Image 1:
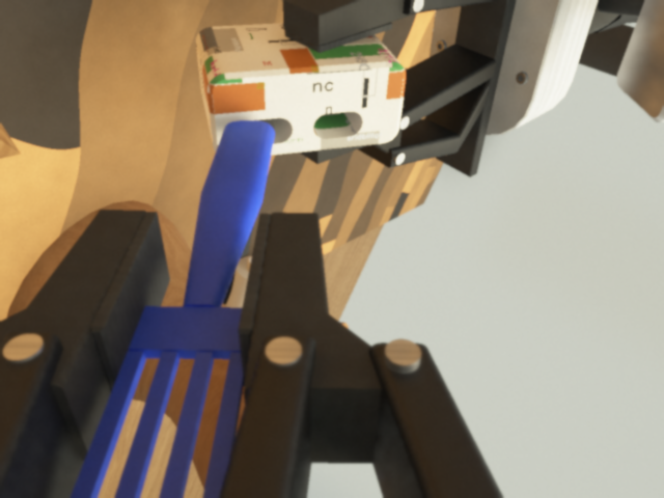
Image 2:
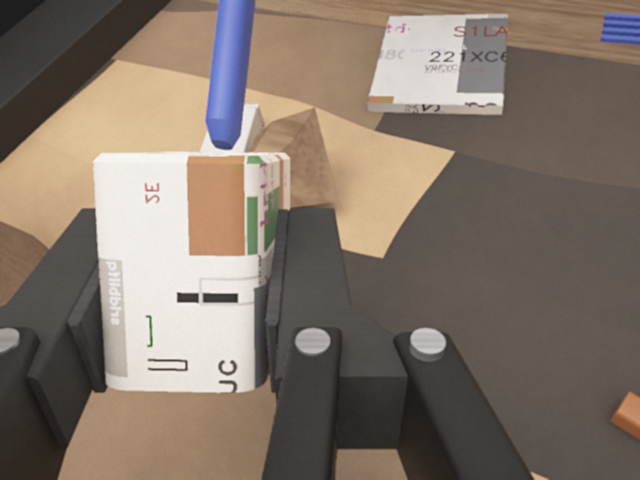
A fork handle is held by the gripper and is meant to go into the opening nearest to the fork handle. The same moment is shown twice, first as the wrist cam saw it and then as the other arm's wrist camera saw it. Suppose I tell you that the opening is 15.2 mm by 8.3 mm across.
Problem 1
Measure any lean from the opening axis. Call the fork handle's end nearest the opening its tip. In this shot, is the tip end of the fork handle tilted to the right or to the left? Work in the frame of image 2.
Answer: It's tilted to the left.

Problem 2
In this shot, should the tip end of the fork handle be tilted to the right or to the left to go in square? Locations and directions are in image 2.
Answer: It should be tilted to the right.

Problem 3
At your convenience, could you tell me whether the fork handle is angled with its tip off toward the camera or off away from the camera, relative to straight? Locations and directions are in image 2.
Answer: Toward

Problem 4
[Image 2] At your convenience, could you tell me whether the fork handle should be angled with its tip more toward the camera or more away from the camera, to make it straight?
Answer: Away

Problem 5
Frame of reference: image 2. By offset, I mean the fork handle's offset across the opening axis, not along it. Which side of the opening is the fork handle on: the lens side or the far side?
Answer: the far side

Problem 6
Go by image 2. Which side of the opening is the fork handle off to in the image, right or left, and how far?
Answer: Right, 3.8 mm

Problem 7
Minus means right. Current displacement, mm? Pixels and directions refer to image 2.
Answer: -3.8 mm
